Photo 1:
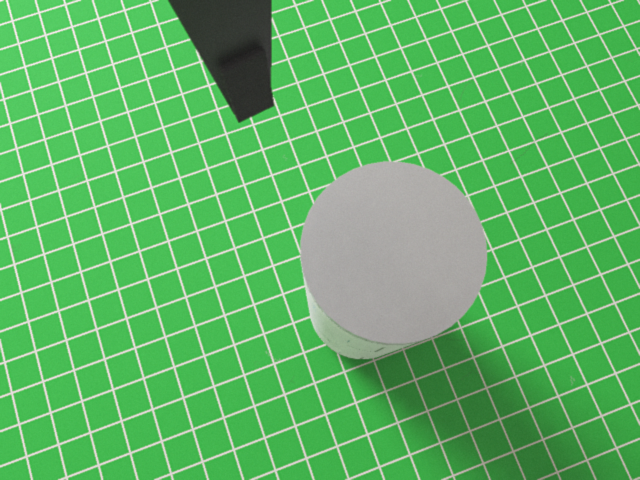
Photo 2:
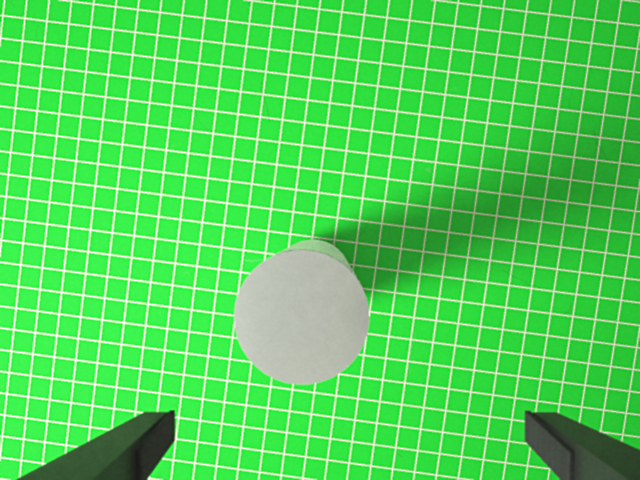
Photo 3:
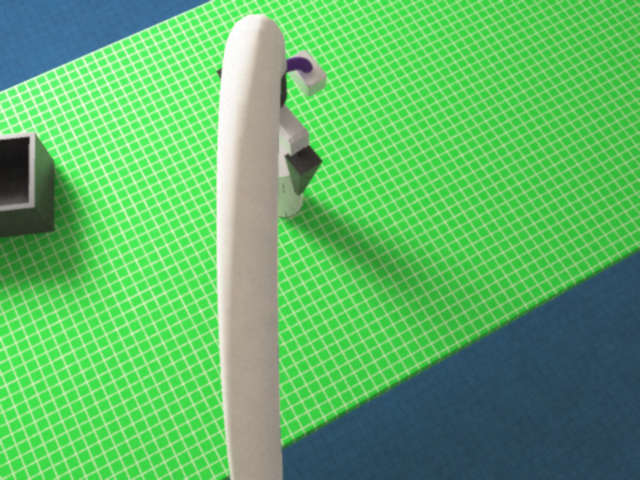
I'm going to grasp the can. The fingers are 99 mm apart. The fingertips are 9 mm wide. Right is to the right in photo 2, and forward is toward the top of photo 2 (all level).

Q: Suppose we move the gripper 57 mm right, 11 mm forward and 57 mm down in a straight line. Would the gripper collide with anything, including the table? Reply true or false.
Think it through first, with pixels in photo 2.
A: Path of the gripper's tip: (348, 425) to (478, 336)
Height above the table: 178 mm to 121 mm
After 64 mm, a finger hits the can at (330, 361).
Answer: true
